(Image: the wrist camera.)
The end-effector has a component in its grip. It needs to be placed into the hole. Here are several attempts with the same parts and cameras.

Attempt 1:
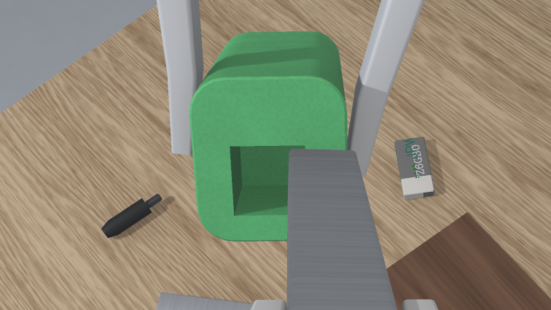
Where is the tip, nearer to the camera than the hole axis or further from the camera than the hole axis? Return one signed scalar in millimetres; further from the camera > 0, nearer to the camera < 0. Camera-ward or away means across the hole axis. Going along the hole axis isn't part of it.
-1
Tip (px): (321, 181)
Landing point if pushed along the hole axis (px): (321, 179)

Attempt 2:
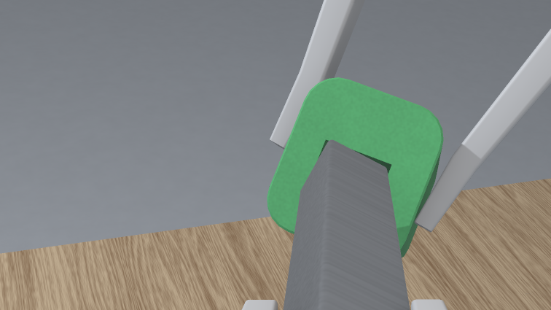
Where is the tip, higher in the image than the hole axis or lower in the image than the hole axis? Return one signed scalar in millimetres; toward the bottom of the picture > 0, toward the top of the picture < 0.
0
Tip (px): (343, 181)
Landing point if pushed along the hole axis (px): (346, 184)

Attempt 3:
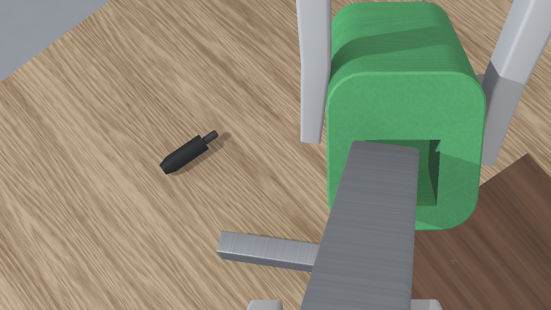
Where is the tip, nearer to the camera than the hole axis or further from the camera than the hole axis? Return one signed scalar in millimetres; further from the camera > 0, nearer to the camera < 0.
-1
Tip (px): (382, 175)
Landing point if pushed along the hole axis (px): (381, 172)

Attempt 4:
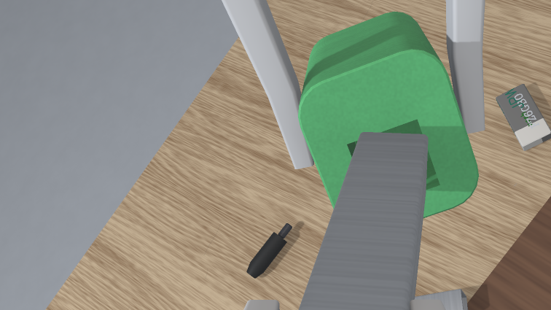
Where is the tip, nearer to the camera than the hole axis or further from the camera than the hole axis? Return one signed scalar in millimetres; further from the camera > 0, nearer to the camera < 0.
-2
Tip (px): (392, 164)
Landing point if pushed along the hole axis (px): (391, 158)

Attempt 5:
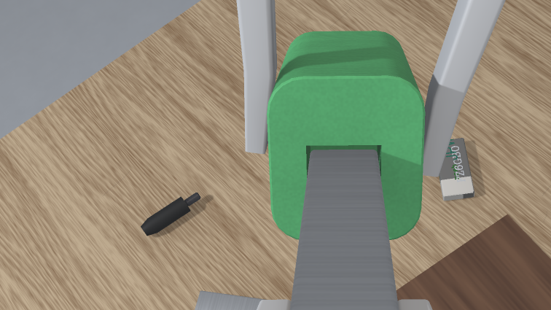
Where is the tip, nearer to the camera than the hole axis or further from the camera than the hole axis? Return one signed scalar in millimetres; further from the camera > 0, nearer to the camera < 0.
0
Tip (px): (343, 181)
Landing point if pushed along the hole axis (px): (343, 180)

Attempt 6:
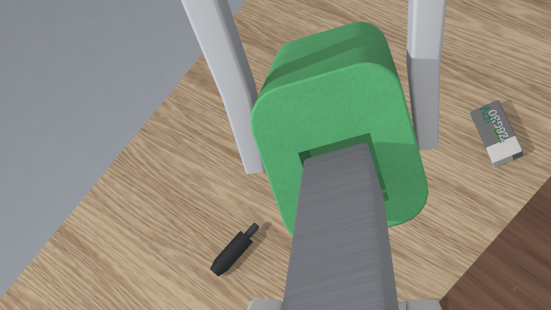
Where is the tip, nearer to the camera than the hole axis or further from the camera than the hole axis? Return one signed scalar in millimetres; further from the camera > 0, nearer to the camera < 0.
+1
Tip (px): (344, 181)
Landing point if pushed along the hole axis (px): (344, 179)

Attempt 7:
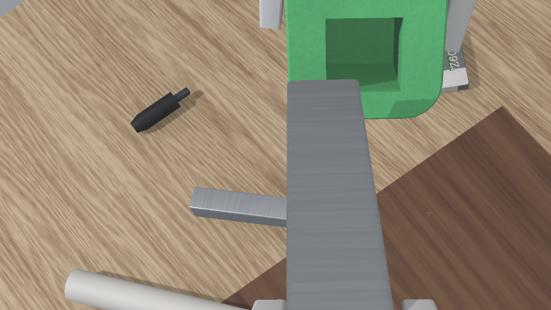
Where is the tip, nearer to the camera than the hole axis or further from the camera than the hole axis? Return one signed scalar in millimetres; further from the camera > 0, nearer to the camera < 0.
+8
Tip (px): (323, 111)
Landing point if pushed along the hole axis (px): (323, 95)

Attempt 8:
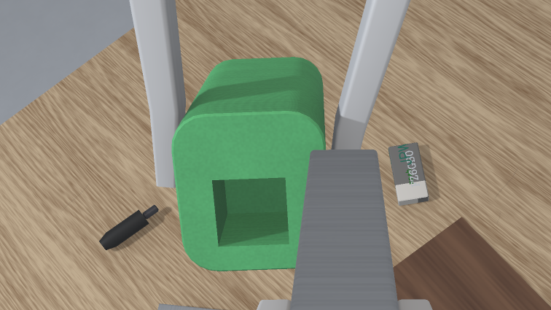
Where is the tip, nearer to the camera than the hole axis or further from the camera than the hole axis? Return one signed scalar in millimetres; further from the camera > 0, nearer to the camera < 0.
-10
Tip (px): (343, 181)
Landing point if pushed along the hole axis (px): (343, 178)
